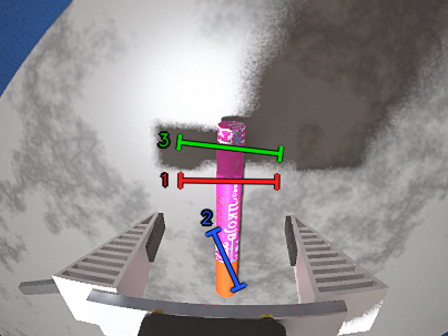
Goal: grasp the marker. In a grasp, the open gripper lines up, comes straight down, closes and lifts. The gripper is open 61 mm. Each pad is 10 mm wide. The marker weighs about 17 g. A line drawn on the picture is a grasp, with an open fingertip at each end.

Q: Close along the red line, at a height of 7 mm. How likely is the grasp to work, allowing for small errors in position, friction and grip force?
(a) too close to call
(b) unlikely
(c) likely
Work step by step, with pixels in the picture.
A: Open fingertips: [180, 180] and [277, 181]
Way in: clear.
The fingers overlap it by 9 mm from their tips.
Width at the pads: 15 mm
Once gripped, the pads press on it head-on.
Weight: about 17 g
Center of mass: [227, 224], 33 mm horizontally from the middle of where it's gripped
The pads can hold that.
Answer: c
